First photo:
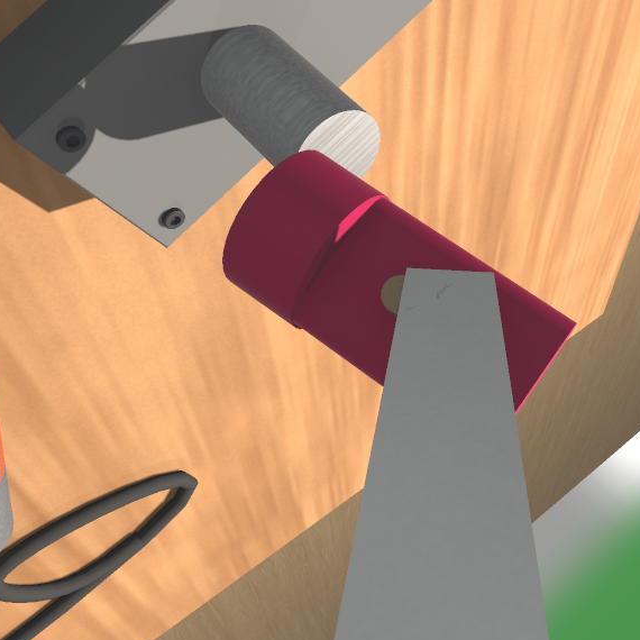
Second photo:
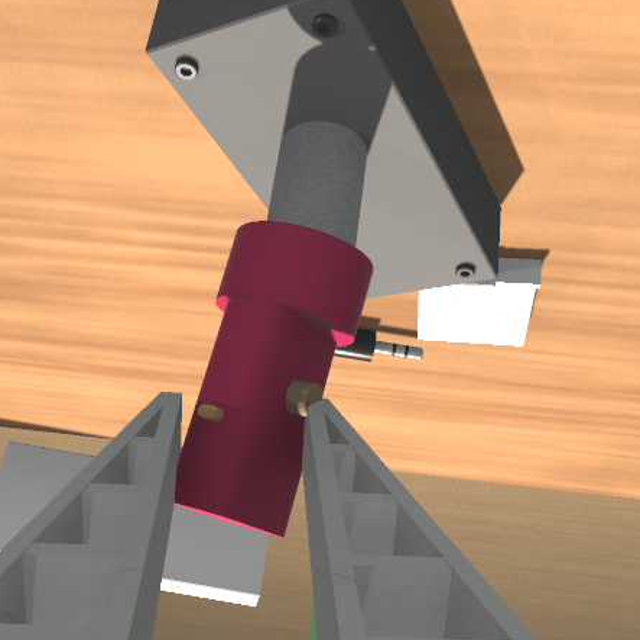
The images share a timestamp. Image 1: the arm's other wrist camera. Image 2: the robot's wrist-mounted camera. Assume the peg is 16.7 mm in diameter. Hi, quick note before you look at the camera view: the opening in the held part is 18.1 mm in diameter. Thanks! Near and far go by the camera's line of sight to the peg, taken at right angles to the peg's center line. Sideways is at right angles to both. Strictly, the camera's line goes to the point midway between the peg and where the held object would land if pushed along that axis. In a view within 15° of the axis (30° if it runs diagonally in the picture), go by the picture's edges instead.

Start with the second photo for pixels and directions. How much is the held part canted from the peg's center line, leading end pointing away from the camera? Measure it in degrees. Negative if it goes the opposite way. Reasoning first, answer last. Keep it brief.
If it were straight, the held part would be seen about 55° from end-on
It's seen about 72° from end-on
Its tail end leans 72 - 55 = 17° further from the camera, so its leading end points nearer to the camera
So: -17
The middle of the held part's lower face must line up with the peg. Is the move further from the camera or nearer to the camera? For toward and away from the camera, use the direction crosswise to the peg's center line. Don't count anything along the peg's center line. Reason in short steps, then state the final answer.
The second photo: leading end at (305, 250), peg at (305, 271)
The first photo: leading end at (276, 217), peg at (338, 157)
Let g be the gap along the axis, d the offset away from the second photo's camera, and s the offset to the right in the second photo
s ≈ -0.5 mm
In the second photo it looks -3.3 mm out along the axis: 0.83 g + 0.56 d = -3.3
In the first photo it looks 12.6 mm across the axis (down is positive): -0.79 d - 0.61 s = 12.6
Solving: g = 6.5 mm, d = -15.6 mm
So: Further
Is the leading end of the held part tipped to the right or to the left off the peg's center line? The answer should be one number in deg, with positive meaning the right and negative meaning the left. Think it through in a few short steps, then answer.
Leading end at (305, 250)
30 mm back along its center line: (253, 428)
If it were straight, that would be at (279, 416)
The difference has a component of 24.9 px to the left
At about 6.57 px/mm, that's 24.9 / 6.57 = 3.8 mm
Its tail end leans asin(3.8 / 30) = 7° that way, so its leading end points to the right
So: 7
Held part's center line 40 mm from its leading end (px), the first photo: (501, 372)
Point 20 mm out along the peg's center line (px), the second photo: (290, 369)
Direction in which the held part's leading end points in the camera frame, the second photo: [0.28, -0.95, 0.16]
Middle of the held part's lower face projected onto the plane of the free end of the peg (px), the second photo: (310, 218)
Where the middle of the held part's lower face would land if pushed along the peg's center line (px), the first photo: (252, 192)
